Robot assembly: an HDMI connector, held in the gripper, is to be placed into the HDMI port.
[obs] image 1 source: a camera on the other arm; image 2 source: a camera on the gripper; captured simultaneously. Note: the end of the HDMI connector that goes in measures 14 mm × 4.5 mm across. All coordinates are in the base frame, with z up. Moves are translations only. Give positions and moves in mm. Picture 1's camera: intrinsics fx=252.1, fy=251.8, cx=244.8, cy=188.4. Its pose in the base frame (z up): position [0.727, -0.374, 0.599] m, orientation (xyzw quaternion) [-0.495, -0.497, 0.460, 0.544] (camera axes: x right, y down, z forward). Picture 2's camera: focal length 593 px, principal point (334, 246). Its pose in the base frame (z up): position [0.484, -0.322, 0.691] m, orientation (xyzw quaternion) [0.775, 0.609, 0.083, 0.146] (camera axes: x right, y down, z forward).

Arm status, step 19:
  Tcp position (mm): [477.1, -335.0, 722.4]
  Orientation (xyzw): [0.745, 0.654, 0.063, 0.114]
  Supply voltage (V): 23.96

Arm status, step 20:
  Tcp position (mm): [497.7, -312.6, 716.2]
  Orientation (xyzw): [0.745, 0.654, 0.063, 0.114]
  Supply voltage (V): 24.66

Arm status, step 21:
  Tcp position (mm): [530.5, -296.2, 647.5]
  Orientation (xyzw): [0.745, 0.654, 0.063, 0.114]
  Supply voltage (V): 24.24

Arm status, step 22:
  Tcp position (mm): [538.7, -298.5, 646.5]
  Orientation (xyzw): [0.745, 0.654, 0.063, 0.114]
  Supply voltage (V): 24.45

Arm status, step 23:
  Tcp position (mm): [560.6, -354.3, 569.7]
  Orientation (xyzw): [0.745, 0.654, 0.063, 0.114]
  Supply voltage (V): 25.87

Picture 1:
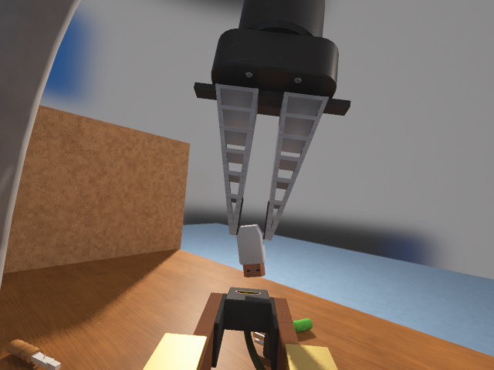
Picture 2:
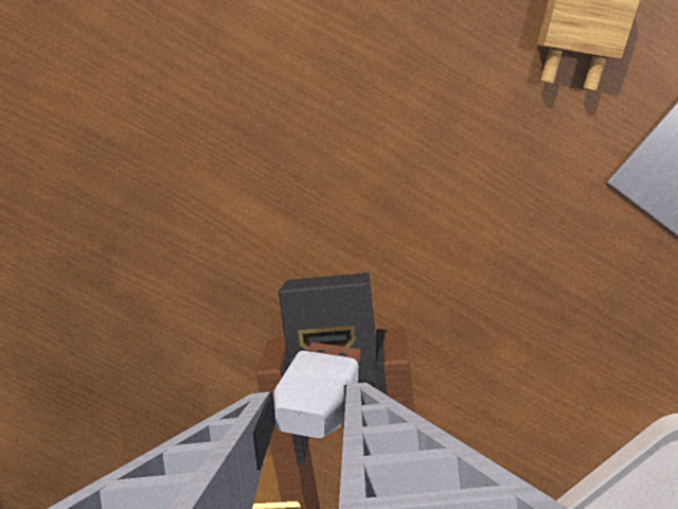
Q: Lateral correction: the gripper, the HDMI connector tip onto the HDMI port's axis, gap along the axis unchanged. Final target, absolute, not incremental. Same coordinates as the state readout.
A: [559.6, -357.8, 569.5]
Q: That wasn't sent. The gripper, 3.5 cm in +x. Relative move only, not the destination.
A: [35.0, 0.0, 0.0]
